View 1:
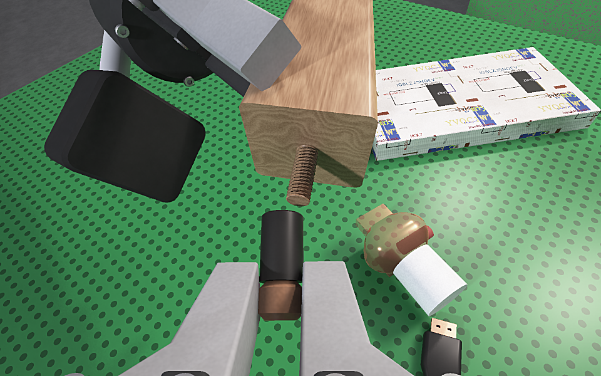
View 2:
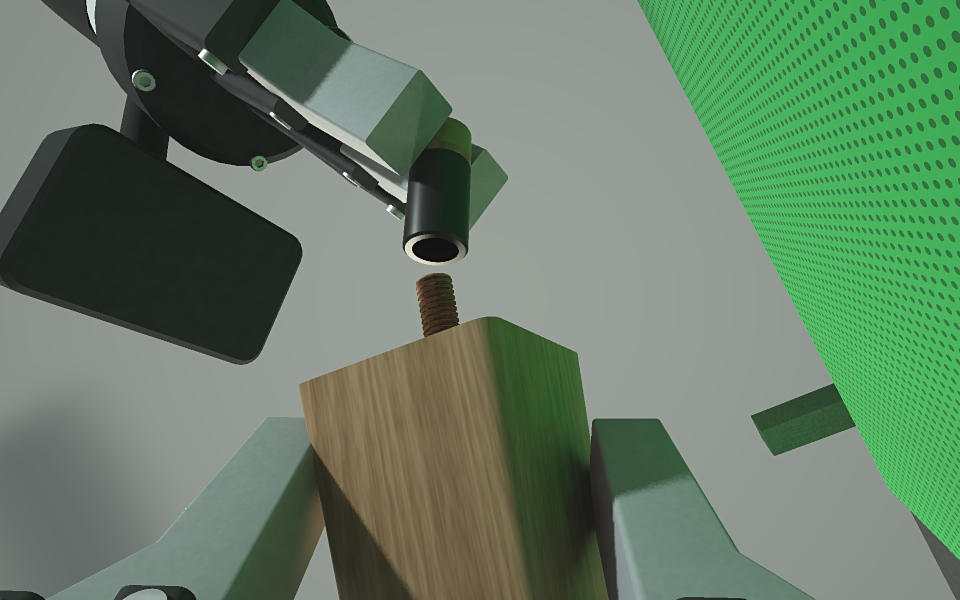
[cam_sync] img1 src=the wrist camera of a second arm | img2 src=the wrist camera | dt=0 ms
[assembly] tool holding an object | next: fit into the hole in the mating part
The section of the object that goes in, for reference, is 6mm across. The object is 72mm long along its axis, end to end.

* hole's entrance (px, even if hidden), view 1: [282, 215]
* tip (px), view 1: [297, 201]
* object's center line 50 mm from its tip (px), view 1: [325, 57]
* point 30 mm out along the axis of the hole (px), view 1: [284, 111]
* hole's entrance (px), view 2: [435, 250]
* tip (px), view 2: [433, 280]
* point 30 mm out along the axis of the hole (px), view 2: [423, 449]
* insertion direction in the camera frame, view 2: [0.02, -0.90, 0.44]
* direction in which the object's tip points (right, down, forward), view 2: [-0.18, -0.92, 0.36]
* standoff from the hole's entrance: 2.7 mm
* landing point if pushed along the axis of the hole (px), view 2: [434, 265]
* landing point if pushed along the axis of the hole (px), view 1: [297, 211]

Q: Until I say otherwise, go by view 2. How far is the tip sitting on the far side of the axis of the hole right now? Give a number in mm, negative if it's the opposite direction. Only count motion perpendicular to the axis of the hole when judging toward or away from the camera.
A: 4.8

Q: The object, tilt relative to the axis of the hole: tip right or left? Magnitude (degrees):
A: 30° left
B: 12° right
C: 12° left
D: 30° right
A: C

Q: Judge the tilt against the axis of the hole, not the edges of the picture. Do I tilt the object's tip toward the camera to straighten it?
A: No.

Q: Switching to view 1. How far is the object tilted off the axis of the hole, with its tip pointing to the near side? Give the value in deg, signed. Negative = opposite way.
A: 7
